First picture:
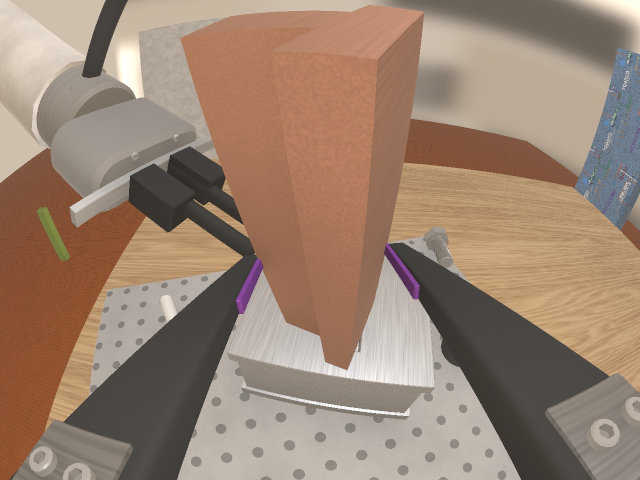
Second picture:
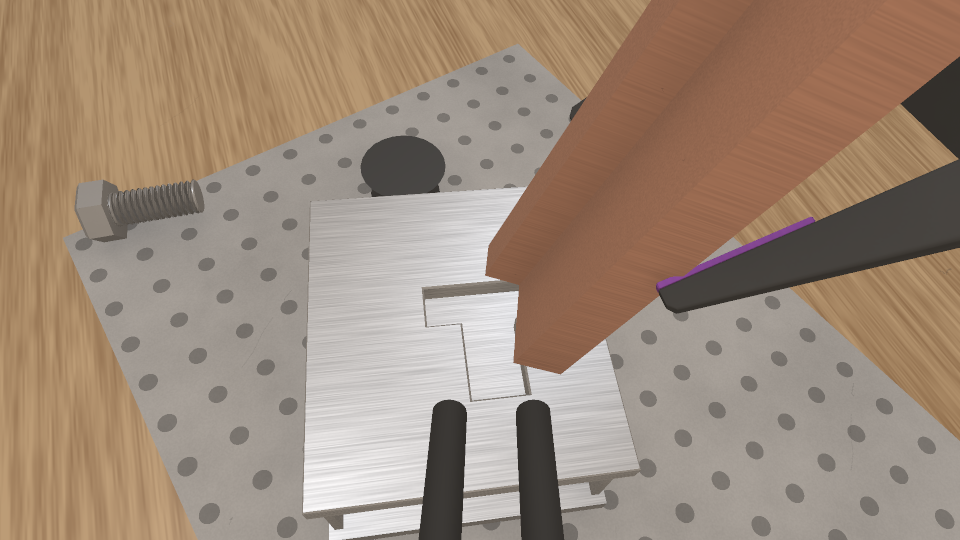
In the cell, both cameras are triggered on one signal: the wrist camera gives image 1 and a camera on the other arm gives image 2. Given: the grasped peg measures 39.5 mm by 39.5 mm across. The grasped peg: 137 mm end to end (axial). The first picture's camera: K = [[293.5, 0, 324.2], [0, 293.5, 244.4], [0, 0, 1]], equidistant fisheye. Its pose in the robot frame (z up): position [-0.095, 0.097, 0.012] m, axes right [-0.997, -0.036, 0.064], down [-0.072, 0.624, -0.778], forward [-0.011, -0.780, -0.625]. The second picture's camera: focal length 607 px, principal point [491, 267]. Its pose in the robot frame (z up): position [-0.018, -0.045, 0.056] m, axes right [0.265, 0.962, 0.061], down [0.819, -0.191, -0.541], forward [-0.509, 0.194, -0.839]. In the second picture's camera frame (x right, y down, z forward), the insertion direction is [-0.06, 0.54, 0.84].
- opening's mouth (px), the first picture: [327, 315]
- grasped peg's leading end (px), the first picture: [325, 323]
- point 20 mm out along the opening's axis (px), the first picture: [330, 293]
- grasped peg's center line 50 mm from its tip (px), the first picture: [320, 277]
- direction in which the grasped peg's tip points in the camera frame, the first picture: [0.04, 0.58, 0.81]
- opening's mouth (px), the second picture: [491, 336]
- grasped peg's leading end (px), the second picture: [540, 312]
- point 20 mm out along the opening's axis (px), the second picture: [495, 307]
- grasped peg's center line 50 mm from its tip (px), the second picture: [620, 227]
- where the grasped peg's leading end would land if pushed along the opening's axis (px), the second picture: [535, 330]
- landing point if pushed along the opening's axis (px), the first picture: [324, 336]
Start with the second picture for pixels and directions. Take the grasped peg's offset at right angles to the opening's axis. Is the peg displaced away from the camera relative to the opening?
Yes
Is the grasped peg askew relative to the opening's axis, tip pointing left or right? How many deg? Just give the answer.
left, 17°
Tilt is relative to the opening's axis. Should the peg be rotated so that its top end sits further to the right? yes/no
no
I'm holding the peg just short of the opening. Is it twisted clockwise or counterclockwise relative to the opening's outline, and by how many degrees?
Clockwise, 13 degrees.
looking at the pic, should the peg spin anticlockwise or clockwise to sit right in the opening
anticlockwise
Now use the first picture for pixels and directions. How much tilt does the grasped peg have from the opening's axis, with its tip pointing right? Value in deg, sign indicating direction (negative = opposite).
5
